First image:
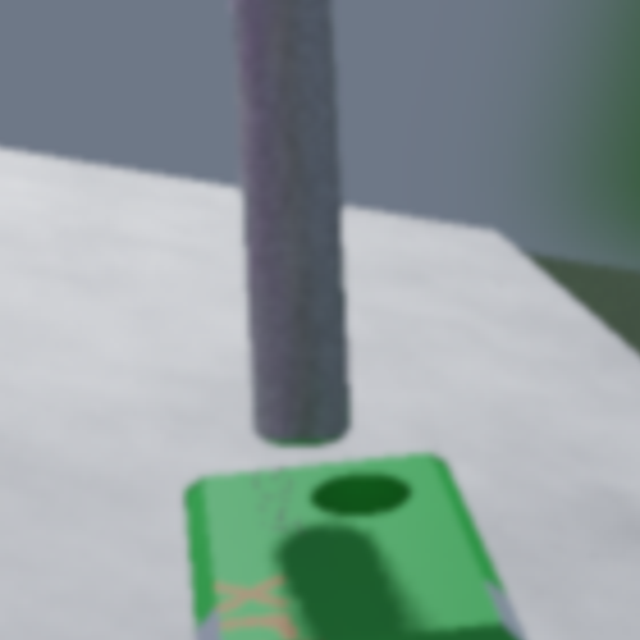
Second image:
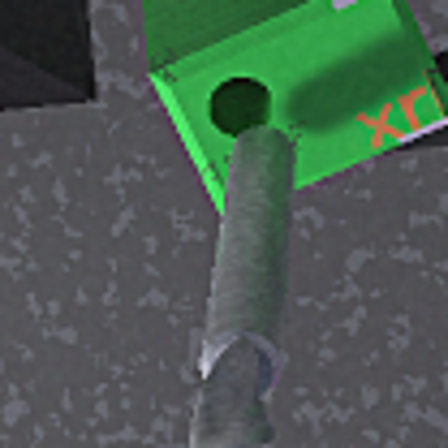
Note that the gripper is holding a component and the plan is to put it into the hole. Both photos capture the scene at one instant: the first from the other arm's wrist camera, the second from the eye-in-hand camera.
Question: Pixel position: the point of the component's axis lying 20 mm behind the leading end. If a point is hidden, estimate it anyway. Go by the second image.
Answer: (253, 252)
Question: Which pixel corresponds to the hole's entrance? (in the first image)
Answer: (360, 494)
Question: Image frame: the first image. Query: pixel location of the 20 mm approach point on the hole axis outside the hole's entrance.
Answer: (336, 201)
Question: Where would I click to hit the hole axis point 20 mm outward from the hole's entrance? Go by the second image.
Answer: (260, 197)
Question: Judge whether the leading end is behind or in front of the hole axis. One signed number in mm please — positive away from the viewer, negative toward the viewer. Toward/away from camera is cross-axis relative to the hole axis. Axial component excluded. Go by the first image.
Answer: -0.8
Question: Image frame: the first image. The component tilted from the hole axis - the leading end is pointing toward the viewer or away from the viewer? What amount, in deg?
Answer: 8° toward
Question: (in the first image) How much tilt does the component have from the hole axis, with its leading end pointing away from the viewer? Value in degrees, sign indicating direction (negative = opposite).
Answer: -8
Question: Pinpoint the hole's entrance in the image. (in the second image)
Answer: (241, 107)
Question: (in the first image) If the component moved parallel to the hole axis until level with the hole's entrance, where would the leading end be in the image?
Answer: (308, 503)
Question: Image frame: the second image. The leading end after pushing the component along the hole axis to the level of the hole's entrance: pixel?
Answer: (259, 133)
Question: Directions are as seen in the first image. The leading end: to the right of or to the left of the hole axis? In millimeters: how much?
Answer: 3.5 mm left
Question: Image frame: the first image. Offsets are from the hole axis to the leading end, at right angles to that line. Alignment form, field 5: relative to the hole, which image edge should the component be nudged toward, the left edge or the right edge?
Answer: Right edge
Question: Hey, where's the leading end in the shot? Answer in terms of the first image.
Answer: (303, 438)
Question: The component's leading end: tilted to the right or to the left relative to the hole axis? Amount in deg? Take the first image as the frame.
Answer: 2° left
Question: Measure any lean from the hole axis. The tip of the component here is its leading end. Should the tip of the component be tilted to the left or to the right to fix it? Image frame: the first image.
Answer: The tip should be tilted to the right.
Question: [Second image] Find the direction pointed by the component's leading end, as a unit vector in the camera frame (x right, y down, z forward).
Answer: [0.15, -0.25, 0.95]
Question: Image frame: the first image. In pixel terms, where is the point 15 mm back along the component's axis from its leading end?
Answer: (291, 209)
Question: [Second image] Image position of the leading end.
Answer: (264, 152)
